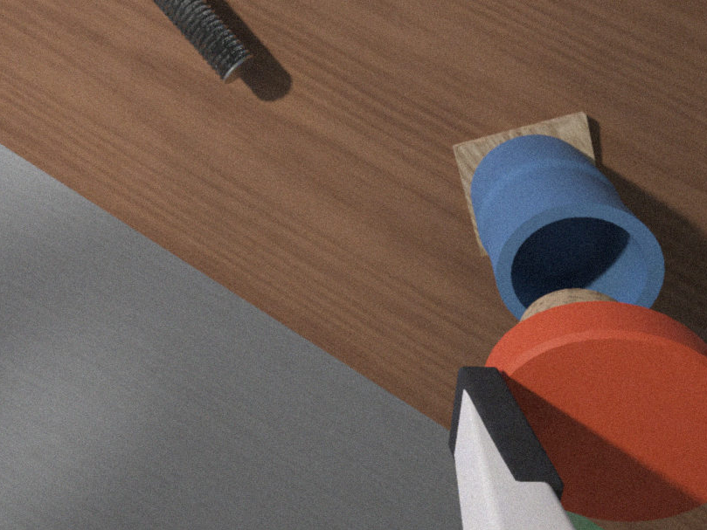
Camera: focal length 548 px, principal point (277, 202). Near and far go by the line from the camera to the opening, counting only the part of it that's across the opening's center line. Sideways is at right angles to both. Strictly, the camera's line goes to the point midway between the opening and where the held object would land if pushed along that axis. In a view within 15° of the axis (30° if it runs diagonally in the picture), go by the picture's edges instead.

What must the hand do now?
Swing the held stopper's back end 3° right, pivoting on its leading end. Move the held stopper 6 mm right and 5 mm to the near side. Then push it straight in.
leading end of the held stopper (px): (575, 335)
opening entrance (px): (576, 274)
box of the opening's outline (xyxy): [511, 217, 647, 327]
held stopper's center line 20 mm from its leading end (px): (596, 394)
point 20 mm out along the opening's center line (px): (600, 316)
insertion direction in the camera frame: [0.25, -0.33, 0.91]
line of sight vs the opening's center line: 29°
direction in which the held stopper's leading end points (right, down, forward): [0.29, -0.34, 0.89]
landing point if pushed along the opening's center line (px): (559, 299)
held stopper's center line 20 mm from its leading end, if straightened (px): (601, 393)
